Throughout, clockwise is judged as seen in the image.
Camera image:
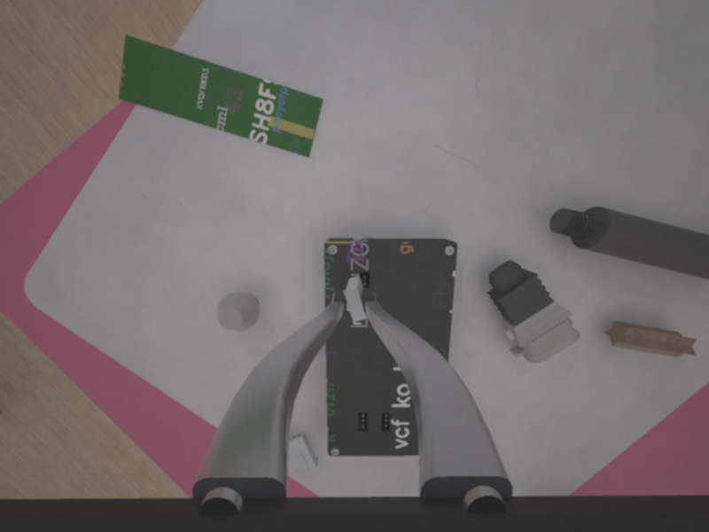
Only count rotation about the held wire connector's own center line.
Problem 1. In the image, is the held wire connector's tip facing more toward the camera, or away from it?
Away

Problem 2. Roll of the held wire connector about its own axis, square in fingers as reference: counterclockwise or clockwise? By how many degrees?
Counterclockwise, 17°
